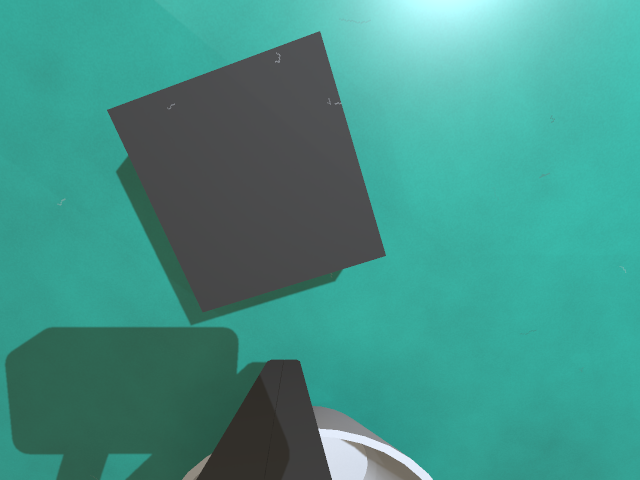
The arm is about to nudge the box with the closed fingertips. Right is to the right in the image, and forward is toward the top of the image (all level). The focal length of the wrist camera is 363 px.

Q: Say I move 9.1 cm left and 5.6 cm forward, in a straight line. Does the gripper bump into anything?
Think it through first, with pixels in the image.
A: Path of the gripper's tip: (284, 363) to (10, 223)
Height above the table: 2.7 cm to 2.7 cm
Nothing is in the way.
Answer: No
